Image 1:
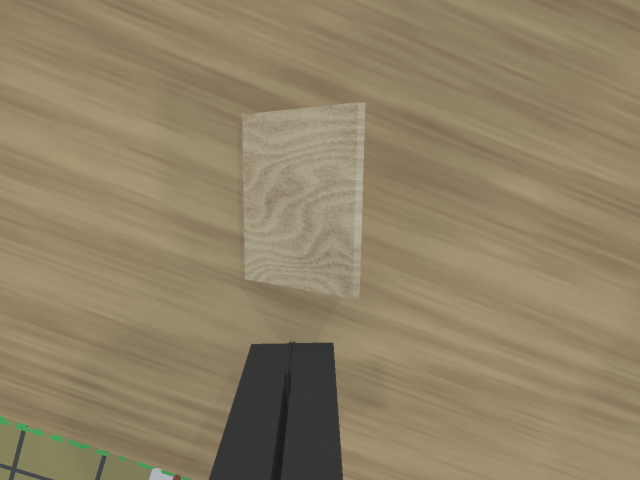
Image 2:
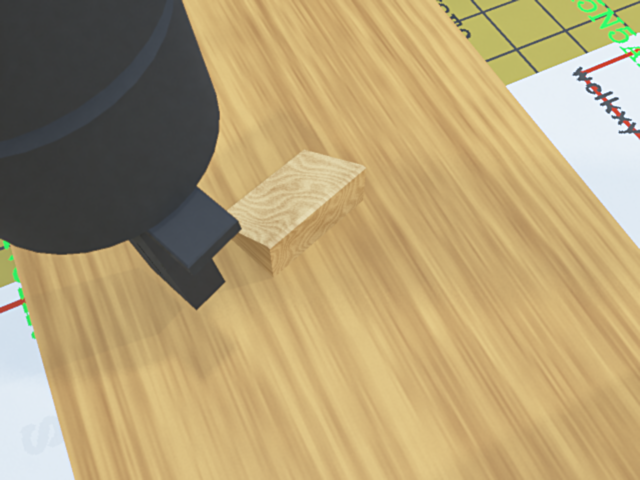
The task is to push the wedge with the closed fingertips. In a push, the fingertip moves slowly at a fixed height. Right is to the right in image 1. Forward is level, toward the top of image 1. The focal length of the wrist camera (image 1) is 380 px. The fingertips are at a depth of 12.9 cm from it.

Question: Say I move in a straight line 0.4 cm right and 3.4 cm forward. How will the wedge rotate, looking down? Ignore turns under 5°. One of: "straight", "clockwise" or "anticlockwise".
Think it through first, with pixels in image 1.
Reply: The push goes from (293, 362) to (305, 264).
In image 1, it goes mostly up.
The center of mass is at (313, 201).
The push's line passes through the center of mass.
Pushing up, through the center of mass, slides it with almost no turn.
Answer: straight

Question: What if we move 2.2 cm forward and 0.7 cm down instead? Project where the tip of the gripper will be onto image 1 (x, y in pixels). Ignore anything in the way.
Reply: (294, 292)

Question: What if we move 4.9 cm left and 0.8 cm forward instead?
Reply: (147, 339)
